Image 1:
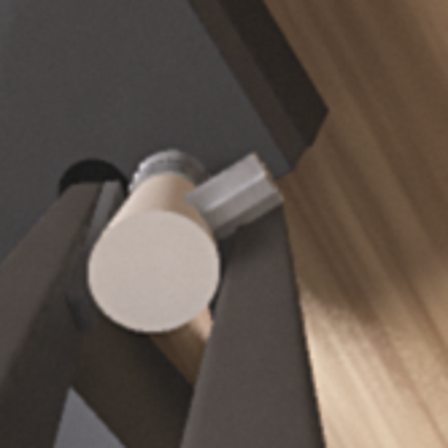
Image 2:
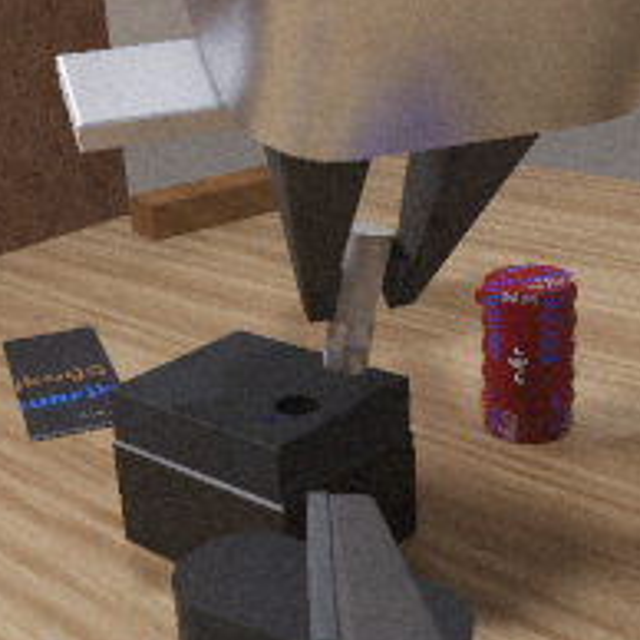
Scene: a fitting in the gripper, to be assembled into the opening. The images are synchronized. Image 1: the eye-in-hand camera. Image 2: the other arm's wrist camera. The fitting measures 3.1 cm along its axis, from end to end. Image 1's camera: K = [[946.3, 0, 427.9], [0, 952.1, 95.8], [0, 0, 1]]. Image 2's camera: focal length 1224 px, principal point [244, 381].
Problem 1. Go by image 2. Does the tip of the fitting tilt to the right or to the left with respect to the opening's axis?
Left
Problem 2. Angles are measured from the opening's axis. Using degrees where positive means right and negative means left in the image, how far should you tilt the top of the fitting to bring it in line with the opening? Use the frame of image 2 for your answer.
-11°
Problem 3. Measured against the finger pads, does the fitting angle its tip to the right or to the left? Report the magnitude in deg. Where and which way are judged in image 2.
12° left
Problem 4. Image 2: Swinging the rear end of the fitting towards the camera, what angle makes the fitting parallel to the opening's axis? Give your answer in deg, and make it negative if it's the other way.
4
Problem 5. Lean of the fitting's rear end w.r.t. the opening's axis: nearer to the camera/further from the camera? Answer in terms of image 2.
Further
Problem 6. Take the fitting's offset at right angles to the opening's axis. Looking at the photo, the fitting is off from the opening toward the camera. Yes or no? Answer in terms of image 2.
No
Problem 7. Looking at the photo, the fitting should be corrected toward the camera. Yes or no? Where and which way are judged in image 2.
Yes
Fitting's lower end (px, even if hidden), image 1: [172, 187]
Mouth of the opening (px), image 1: [94, 195]
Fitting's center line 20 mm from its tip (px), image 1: [162, 236]
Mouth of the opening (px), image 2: [297, 405]
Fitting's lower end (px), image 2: [345, 367]
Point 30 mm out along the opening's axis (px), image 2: [287, 272]
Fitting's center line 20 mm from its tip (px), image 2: [358, 278]
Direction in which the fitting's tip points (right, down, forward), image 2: [-0.11, 0.94, 0.34]
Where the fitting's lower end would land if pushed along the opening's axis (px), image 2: [346, 390]
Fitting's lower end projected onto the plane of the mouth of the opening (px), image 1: [182, 175]
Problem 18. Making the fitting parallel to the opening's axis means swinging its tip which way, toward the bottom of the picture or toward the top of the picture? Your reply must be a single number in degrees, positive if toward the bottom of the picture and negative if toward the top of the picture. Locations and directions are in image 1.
-1
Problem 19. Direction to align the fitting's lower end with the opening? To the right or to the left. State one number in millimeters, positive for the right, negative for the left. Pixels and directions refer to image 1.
-12.1
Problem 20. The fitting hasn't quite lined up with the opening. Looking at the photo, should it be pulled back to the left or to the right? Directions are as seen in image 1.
It should be pulled back to the left.
